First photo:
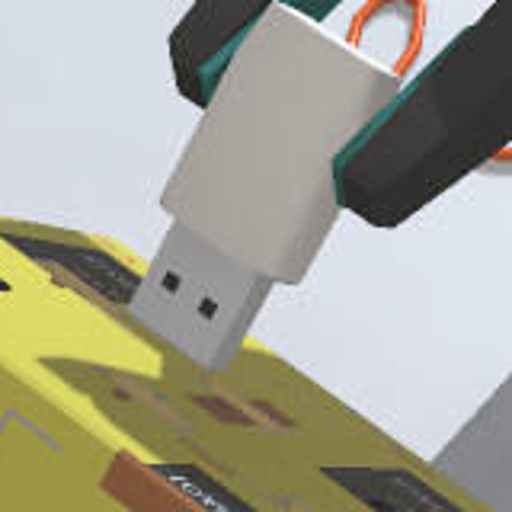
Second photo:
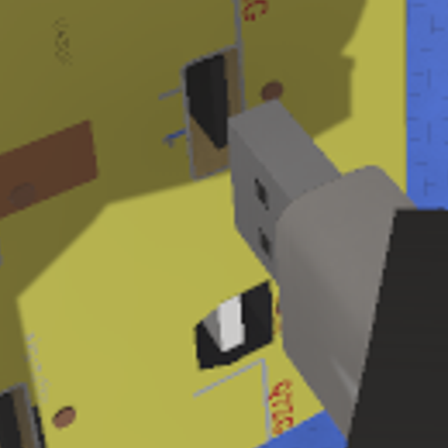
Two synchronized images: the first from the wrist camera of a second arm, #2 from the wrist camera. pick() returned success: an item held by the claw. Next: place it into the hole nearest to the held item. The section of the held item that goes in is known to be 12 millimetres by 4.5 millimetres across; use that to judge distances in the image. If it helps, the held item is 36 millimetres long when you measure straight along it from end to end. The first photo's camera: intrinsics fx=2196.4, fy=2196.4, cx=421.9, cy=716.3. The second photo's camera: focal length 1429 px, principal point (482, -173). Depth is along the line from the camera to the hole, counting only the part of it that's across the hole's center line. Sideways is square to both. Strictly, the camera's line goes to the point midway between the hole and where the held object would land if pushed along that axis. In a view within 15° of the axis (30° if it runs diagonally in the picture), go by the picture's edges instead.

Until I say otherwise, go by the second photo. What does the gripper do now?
It's lined up and straight, so slide it straight in.
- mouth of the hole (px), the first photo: (145, 397)
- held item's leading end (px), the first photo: (175, 342)
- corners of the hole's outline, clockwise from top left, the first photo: (92, 366), (116, 368), (197, 429), (175, 427)
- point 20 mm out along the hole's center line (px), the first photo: (232, 237)
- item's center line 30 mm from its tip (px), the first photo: (309, 93)
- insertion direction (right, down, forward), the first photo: [-0.50, 0.81, 0.31]
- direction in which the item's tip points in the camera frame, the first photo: [-0.50, 0.81, 0.31]
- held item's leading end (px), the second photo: (255, 163)
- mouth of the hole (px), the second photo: (215, 113)
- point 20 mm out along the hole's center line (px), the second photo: (337, 266)
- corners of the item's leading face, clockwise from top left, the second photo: (224, 117), (276, 95), (283, 206), (234, 228)
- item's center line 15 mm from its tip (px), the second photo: (351, 284)
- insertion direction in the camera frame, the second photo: [-0.58, -0.43, 0.69]
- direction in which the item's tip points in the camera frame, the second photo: [-0.58, -0.43, 0.69]
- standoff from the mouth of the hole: 7 mm
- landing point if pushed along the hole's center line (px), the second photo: (215, 113)
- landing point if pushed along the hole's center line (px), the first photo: (145, 397)
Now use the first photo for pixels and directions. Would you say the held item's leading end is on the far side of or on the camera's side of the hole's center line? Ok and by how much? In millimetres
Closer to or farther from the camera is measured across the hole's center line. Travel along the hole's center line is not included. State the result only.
0 mm
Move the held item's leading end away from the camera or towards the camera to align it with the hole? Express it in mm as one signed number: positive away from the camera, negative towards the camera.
0
